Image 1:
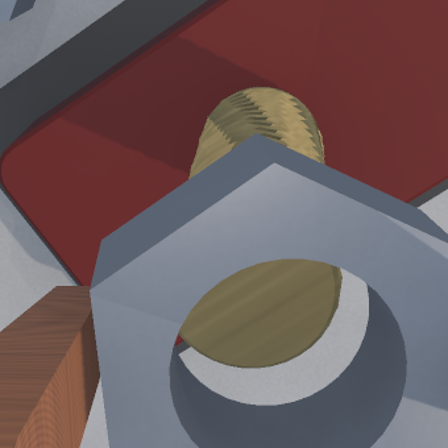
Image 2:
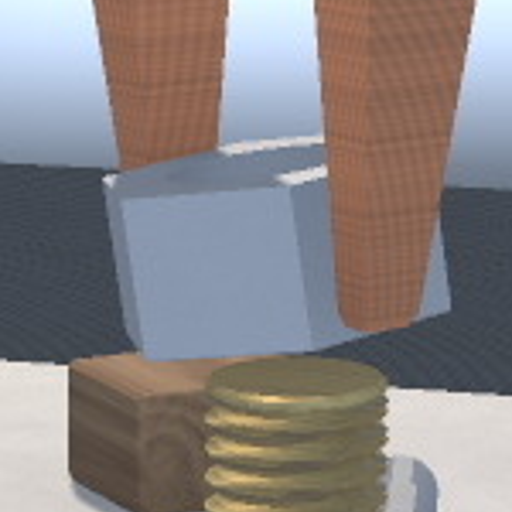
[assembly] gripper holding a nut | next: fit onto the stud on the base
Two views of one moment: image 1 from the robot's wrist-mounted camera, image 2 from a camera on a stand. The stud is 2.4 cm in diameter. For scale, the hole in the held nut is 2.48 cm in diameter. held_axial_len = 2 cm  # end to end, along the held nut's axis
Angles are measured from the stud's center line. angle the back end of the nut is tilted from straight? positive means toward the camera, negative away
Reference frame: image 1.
+6°

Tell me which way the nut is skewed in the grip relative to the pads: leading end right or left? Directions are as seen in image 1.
Left

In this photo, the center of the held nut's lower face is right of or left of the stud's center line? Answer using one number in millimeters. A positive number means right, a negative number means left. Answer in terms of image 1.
2.6

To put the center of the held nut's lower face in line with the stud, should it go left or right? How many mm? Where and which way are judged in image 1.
2.6 mm left

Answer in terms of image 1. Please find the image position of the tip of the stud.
(250, 290)

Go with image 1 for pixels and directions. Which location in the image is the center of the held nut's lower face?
(269, 311)

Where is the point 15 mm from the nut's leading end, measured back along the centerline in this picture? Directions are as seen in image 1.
(283, 355)

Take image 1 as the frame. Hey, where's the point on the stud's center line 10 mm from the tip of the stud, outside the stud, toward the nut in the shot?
(247, 323)

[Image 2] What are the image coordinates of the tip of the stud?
(296, 376)

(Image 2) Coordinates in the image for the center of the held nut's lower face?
(285, 322)

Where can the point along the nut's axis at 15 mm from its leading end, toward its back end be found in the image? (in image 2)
(268, 205)

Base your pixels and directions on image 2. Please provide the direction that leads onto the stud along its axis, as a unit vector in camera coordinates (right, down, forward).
[0.01, 0.96, 0.28]

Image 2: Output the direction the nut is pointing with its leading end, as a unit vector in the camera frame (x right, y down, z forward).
[0.15, 0.96, 0.23]

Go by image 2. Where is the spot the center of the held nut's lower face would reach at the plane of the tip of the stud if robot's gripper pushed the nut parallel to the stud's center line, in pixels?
(285, 372)

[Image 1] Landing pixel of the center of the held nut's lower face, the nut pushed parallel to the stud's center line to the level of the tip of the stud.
(270, 291)

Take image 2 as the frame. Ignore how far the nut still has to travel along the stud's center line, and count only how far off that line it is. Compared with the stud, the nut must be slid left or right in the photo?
Right

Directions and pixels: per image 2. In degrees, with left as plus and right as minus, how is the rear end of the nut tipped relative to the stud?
+8°

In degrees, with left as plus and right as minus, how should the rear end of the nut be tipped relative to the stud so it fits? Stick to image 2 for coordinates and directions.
-8°
